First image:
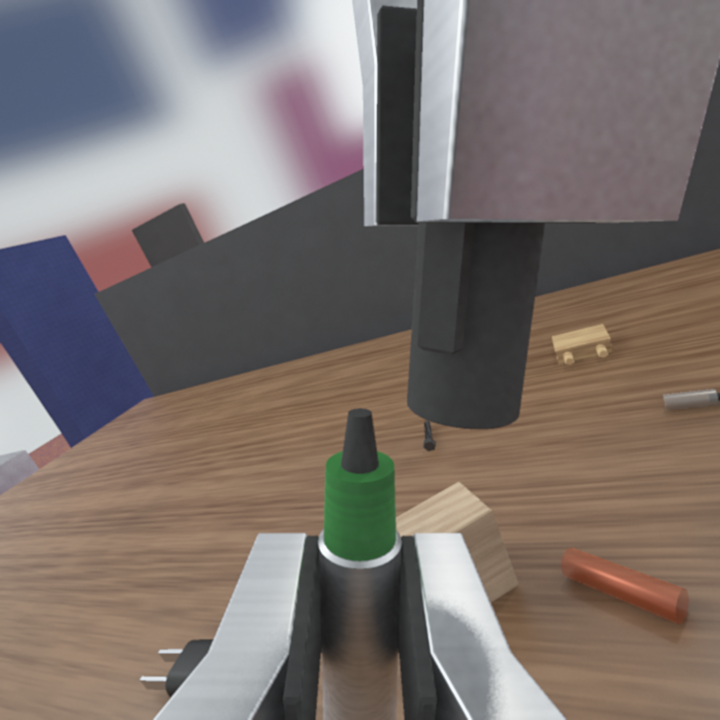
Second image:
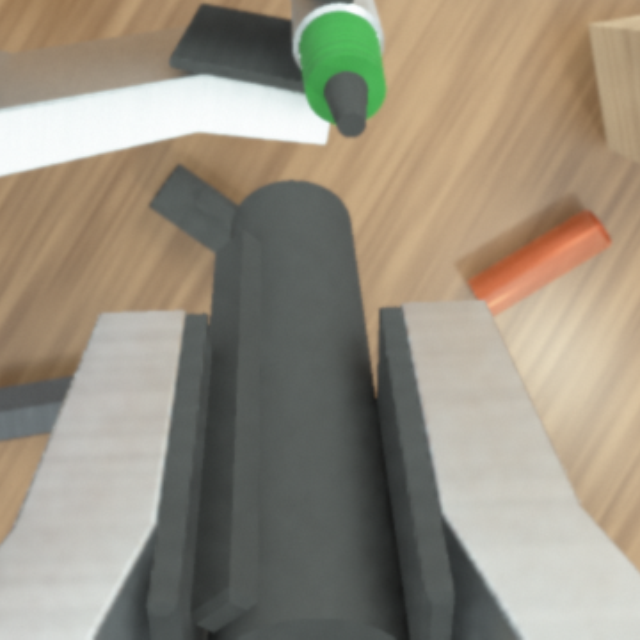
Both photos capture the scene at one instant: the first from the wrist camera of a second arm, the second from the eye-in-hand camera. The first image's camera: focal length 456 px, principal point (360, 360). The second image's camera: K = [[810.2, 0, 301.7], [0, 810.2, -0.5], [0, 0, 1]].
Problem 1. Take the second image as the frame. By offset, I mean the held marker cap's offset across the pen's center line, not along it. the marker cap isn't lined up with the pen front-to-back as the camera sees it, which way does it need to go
forward, toward the camera
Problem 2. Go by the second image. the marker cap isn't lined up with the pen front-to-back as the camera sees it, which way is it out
back, away from the camera
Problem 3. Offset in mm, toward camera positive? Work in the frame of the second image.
-11 mm
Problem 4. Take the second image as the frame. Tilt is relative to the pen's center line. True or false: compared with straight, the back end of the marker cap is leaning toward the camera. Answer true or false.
false
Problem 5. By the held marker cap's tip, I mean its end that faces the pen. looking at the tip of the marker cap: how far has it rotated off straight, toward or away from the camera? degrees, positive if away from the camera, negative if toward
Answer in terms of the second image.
-2°
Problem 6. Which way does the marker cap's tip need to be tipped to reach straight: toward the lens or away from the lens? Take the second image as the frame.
Away from the lens, by 2°.
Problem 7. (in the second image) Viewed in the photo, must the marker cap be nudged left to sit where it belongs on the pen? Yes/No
No
